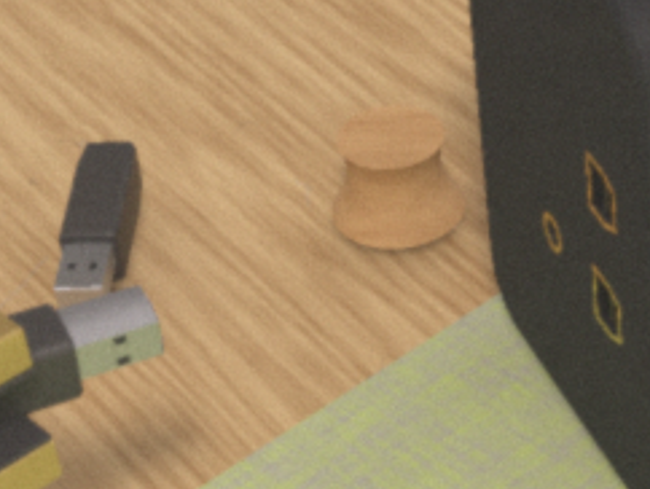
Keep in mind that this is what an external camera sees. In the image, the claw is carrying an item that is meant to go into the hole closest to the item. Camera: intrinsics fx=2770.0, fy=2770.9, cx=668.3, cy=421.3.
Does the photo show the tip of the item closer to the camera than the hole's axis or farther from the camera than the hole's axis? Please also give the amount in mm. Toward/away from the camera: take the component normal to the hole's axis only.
0 mm
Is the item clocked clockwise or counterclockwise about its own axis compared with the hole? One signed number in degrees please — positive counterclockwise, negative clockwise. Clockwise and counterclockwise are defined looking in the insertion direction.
0
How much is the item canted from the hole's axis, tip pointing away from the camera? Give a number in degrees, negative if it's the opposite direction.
+3
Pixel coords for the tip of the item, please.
[153, 322]
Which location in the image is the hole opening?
[601, 196]
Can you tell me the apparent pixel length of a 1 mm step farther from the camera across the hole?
2.2
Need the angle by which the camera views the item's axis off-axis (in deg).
79°
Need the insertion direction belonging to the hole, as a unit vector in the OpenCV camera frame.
[0.90, -0.31, 0.30]
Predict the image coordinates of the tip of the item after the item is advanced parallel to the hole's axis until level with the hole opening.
[597, 184]
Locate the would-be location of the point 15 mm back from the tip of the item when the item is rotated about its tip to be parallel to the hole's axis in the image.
[45, 355]
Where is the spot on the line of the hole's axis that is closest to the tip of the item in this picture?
[157, 334]
